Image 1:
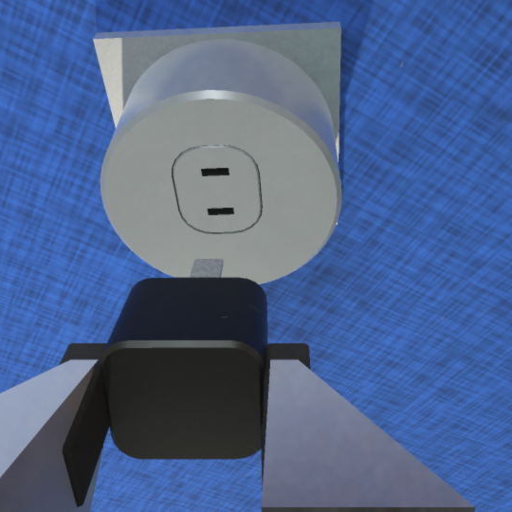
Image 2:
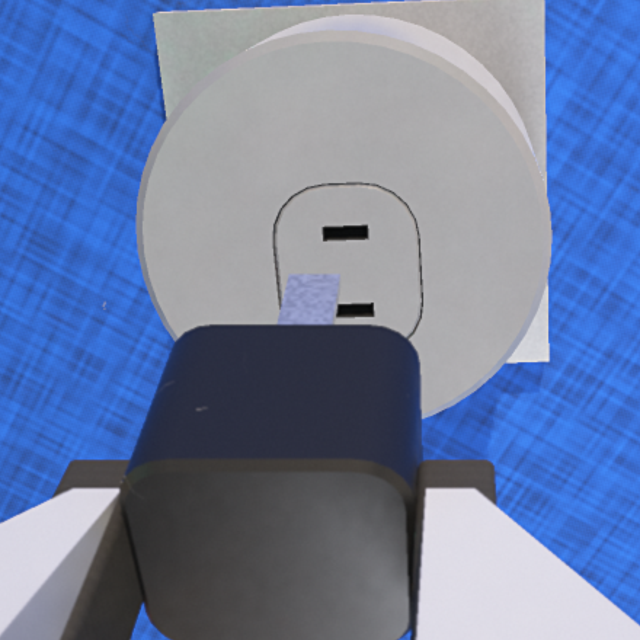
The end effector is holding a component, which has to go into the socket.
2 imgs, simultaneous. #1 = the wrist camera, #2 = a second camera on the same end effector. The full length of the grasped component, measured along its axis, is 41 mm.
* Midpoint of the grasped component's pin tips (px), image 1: (210, 285)
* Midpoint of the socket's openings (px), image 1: (218, 192)
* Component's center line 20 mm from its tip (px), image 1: (200, 335)
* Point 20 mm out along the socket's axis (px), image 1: (211, 240)
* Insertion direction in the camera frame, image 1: [-0.01, -0.66, 0.75]
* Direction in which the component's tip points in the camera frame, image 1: [0.00, -0.45, 0.89]
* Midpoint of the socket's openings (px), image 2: (348, 272)
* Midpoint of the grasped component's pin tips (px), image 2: (319, 319)
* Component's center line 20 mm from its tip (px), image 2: (300, 422)
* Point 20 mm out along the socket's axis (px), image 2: (334, 316)
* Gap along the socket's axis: 31.8 mm
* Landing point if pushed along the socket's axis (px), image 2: (344, 249)
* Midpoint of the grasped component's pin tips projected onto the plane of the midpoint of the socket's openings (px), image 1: (220, 203)
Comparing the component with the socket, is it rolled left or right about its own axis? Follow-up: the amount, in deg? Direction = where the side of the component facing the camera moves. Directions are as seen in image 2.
2° right
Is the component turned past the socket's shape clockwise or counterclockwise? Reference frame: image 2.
clockwise
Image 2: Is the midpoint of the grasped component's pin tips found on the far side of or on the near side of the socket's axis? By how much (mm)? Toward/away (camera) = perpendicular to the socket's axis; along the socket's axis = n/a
3.4 mm to the near side
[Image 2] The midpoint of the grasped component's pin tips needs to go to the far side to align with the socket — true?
Yes
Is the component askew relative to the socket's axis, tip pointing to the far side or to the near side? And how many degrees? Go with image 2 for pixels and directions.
14° to the near side
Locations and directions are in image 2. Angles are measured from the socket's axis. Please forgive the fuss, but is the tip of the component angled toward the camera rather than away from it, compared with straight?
Yes
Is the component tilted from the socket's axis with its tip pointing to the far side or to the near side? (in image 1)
Far side
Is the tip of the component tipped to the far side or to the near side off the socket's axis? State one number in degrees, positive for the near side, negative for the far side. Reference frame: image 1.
-14
